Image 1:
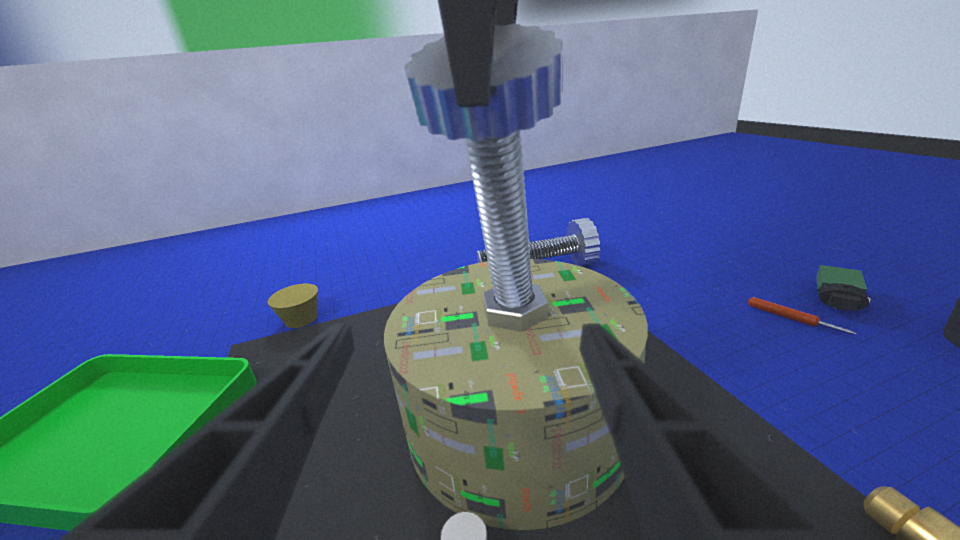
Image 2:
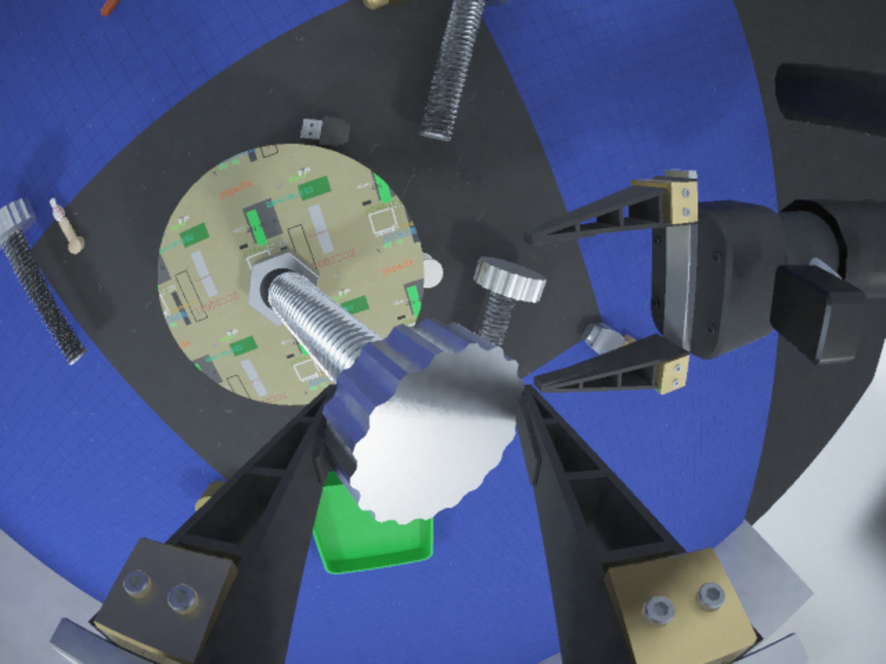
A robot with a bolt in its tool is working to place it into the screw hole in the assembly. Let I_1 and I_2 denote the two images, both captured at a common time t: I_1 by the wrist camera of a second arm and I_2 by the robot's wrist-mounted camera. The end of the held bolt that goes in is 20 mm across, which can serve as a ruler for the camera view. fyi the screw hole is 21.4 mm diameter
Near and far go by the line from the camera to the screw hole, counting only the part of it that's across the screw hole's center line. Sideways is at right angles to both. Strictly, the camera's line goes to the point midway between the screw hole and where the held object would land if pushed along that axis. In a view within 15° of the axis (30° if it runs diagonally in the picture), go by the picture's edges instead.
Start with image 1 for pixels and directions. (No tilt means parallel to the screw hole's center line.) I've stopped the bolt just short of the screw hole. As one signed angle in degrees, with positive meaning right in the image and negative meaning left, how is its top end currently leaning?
-3°

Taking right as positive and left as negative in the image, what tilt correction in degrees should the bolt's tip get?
-3°

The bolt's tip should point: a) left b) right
a

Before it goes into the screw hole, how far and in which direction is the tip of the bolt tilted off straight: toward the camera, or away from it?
21° away from the camera

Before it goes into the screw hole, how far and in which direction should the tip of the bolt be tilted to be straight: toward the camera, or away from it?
21° toward the camera

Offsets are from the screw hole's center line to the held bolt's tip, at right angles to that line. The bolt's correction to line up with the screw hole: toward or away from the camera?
Away
